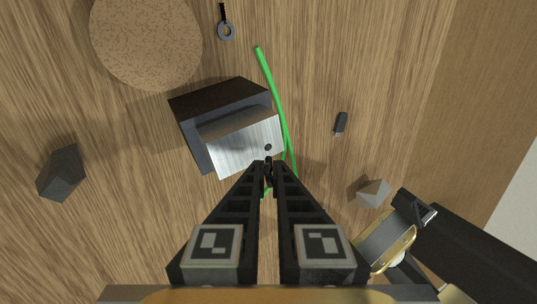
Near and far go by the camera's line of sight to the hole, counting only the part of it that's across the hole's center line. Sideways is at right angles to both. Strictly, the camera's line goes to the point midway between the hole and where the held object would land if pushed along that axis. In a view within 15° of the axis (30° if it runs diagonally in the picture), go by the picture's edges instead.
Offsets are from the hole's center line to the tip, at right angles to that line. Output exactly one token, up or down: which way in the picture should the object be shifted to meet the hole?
up
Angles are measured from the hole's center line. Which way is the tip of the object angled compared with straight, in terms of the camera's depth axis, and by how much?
Away from the camera, 19°
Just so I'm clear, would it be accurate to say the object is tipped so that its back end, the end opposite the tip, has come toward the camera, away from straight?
Yes
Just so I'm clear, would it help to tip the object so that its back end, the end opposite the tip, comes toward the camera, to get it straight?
No
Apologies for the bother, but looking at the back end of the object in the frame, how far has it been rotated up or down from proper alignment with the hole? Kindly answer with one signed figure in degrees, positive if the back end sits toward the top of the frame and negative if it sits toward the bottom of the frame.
-21°
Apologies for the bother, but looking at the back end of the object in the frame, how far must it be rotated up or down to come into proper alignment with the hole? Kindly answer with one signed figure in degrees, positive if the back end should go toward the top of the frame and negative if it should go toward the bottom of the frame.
+21°
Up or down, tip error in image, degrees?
Up 21°
